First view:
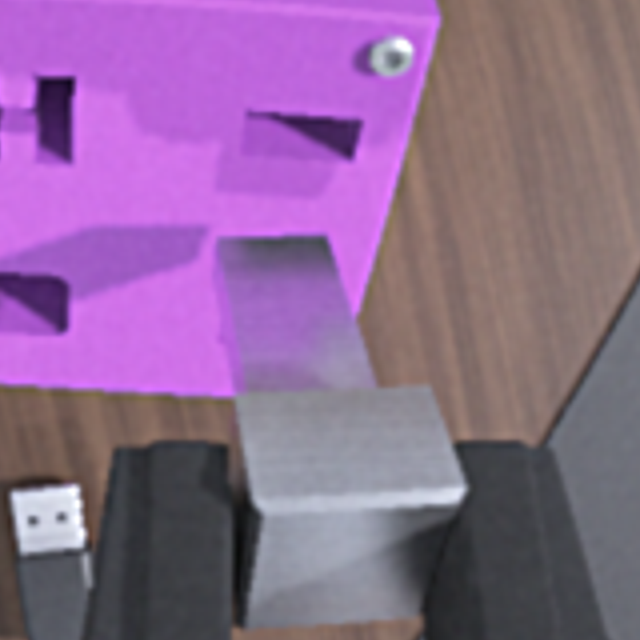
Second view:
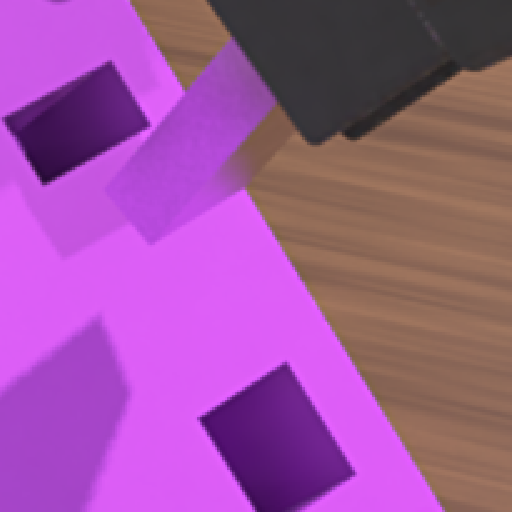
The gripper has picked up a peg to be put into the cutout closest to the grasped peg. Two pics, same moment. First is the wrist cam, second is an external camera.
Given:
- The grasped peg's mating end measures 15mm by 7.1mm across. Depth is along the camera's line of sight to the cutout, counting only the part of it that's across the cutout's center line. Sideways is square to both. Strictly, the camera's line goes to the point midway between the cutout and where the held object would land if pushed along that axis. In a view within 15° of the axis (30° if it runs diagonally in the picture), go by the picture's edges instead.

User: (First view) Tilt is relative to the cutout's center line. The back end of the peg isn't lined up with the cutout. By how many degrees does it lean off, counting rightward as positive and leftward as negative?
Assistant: +7°
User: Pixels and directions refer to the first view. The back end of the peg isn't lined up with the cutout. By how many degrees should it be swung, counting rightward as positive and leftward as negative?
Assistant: -7°
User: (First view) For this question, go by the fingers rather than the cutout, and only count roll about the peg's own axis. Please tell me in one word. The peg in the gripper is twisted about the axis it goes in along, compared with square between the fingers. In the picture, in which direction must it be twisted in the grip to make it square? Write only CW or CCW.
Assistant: CCW
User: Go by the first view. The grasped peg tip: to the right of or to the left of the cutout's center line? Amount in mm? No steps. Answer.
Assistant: left, 5.5 mm
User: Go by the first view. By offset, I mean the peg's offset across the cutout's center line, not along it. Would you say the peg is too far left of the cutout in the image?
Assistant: Yes
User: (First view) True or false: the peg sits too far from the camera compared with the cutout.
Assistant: True
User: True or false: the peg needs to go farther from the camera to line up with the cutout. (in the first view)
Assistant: False
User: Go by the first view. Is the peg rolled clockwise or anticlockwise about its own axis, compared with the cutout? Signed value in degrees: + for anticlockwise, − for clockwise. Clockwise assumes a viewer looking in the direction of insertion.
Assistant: 1
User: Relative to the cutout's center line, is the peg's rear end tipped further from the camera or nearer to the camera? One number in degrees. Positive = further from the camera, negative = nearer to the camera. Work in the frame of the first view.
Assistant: -9
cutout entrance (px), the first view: (301, 137)
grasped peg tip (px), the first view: (269, 256)
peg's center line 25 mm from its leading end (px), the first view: (302, 385)
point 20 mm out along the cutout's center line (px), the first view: (312, 246)
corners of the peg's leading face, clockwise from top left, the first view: (215, 236), (327, 234), (321, 276), (212, 278)
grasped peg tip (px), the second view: (174, 189)
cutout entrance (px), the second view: (77, 122)
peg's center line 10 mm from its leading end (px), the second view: (224, 132)
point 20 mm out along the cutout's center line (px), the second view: (182, 44)
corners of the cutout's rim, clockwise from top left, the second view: (1, 118), (111, 59), (152, 126), (43, 187)
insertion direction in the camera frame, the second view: [-0.51, 0.31, 0.80]
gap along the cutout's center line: 11.7 mm
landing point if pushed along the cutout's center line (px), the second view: (113, 231)
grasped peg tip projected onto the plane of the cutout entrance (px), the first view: (265, 195)
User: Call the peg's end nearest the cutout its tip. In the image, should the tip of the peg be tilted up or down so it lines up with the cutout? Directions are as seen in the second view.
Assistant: up
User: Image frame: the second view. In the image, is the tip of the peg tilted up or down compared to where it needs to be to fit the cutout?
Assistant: down
